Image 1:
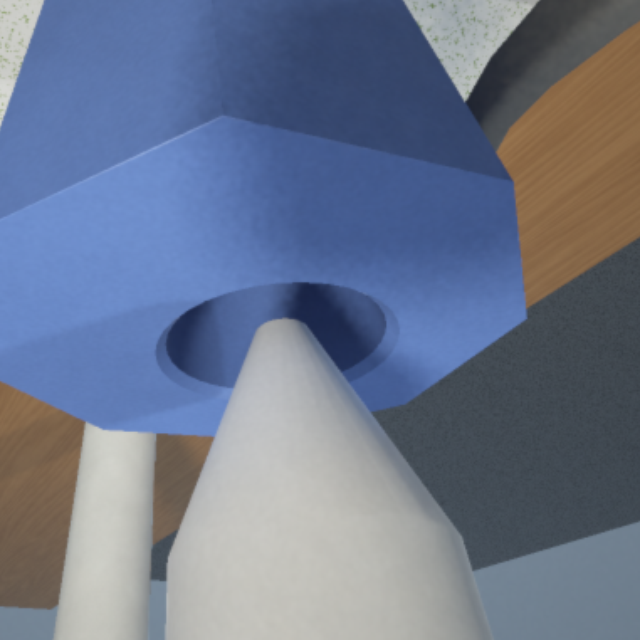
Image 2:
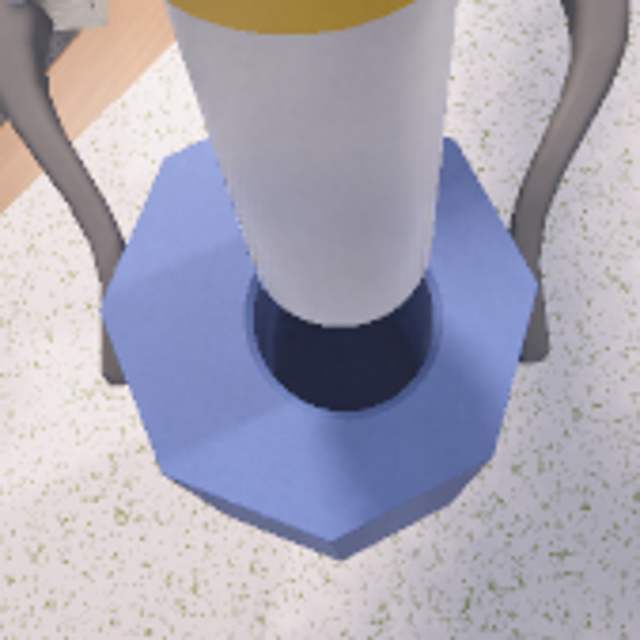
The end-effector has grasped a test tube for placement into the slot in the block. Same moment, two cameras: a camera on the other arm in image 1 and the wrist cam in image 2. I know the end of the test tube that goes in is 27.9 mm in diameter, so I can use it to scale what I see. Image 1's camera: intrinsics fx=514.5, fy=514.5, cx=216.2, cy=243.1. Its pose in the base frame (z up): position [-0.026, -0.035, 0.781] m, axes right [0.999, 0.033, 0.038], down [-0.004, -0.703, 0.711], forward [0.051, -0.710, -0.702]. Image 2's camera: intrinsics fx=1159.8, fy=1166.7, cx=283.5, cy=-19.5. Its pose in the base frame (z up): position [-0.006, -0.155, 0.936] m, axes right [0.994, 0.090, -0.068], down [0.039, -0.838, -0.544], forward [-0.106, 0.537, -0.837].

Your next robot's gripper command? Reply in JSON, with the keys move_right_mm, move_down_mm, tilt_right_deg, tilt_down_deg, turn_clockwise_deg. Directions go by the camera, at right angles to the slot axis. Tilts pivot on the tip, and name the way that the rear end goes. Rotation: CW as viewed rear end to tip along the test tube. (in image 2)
{"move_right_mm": -0.4, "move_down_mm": 5.7, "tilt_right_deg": 1, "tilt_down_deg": 2, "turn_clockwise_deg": 0}
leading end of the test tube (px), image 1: (281, 333)
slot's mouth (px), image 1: (276, 352)
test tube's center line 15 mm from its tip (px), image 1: (297, 450)
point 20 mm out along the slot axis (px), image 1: (298, 510)
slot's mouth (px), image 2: (343, 314)
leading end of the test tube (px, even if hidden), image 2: (344, 279)
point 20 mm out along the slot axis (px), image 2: (341, 285)
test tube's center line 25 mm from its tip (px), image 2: (339, 232)
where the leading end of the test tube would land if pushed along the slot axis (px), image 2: (344, 280)
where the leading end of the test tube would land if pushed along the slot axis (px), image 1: (281, 331)
